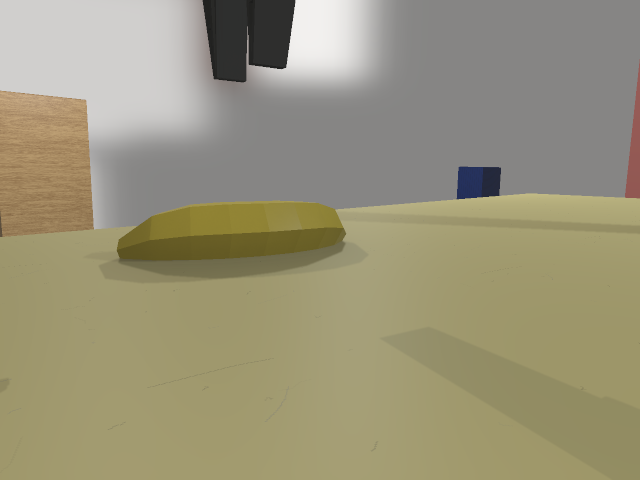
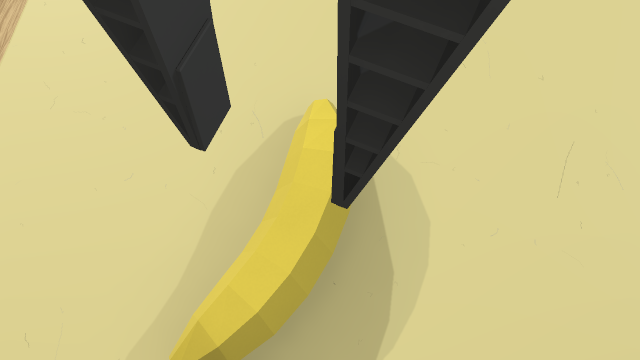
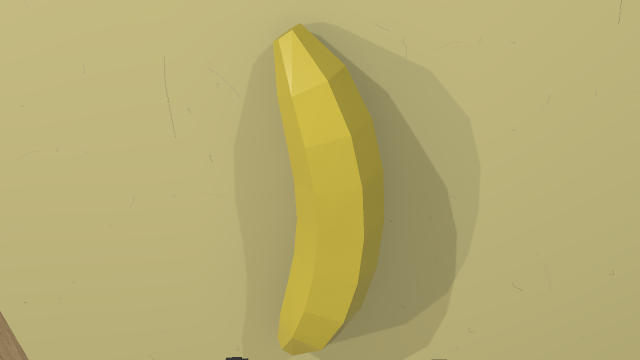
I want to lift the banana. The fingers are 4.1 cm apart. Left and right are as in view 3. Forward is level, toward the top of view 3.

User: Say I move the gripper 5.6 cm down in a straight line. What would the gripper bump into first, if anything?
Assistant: Nothing
